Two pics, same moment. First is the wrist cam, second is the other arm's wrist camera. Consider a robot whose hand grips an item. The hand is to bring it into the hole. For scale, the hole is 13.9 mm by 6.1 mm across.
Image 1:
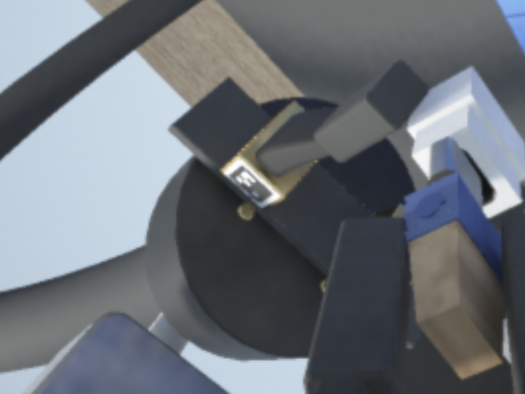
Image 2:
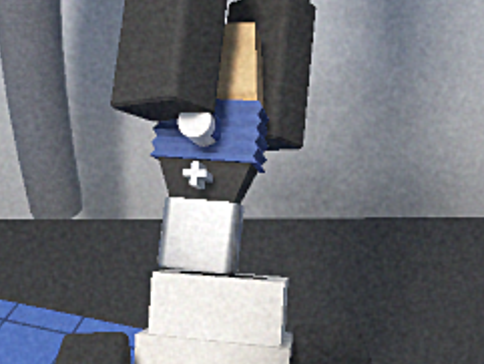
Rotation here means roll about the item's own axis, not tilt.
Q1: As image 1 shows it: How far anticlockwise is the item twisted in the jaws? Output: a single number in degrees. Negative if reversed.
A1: 28
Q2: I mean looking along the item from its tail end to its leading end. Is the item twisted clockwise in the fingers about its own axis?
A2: no
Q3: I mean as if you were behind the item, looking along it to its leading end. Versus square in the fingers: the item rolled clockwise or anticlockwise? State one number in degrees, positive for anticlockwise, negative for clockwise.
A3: 28
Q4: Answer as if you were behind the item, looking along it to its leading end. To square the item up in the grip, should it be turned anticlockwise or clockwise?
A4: clockwise
